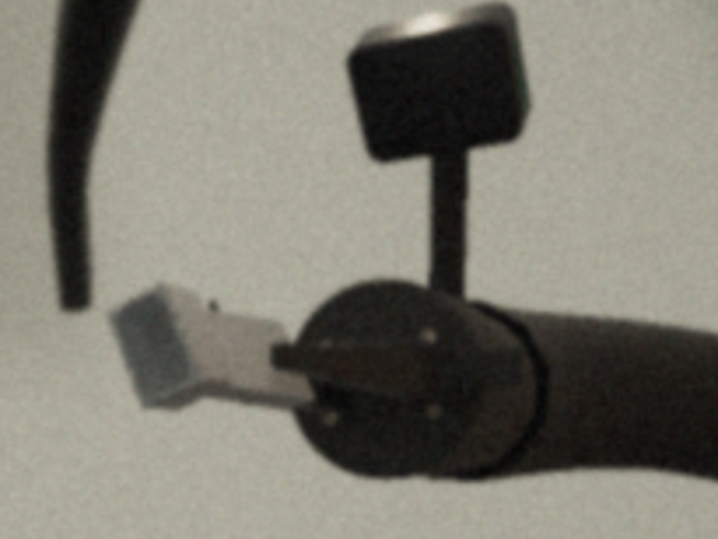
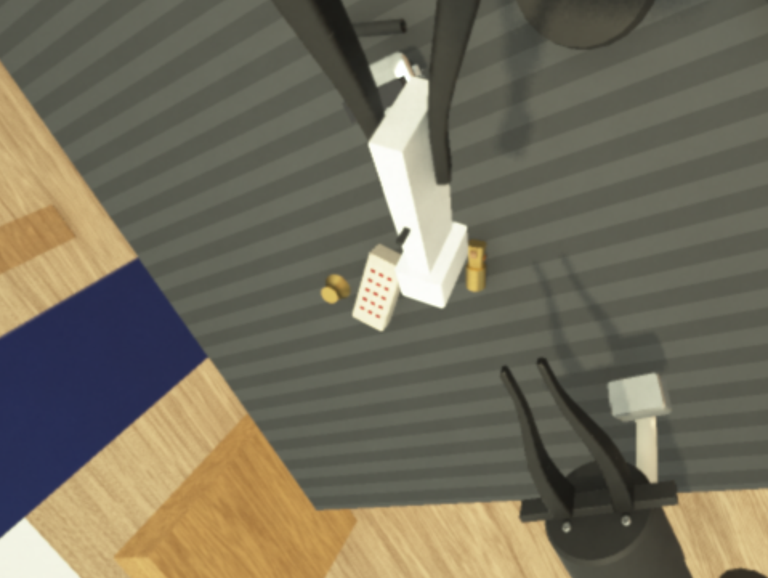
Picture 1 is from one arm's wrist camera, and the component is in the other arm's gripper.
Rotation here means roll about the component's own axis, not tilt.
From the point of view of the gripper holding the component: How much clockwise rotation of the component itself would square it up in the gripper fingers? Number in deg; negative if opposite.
-20
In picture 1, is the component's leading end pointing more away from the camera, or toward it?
Toward
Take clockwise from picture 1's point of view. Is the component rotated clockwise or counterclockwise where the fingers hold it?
Counterclockwise
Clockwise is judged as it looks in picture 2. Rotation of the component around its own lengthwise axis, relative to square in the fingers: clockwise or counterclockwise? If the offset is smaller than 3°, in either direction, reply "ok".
Clockwise
